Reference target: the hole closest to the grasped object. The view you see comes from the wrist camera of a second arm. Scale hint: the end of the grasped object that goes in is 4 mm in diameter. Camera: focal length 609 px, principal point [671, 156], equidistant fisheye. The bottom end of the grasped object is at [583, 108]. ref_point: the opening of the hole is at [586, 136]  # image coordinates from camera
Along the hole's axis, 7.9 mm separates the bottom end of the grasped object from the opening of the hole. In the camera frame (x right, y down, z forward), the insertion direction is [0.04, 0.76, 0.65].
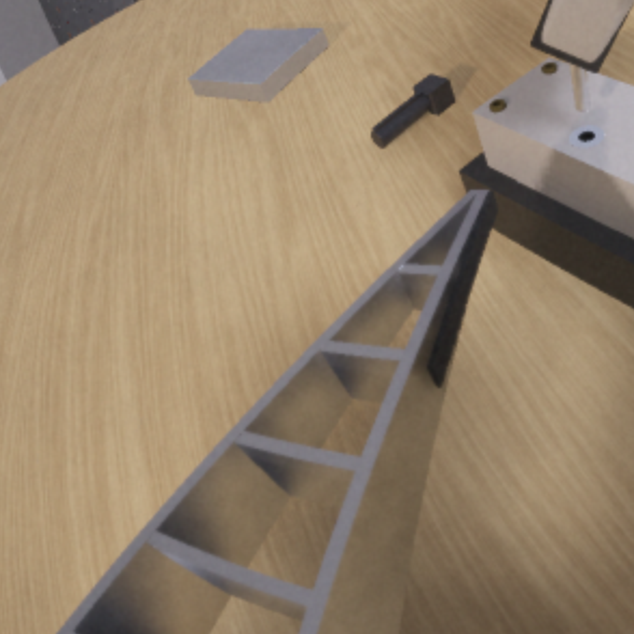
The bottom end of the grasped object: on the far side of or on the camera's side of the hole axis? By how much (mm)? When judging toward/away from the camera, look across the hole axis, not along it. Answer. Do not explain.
Far side, 1.3 mm
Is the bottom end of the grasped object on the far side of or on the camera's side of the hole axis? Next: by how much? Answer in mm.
Far side, 1.3 mm
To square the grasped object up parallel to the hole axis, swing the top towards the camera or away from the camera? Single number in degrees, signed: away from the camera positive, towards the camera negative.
1
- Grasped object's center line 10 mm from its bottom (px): [579, 75]
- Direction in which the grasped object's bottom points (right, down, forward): [0.01, 0.76, 0.65]
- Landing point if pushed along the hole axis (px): [587, 133]
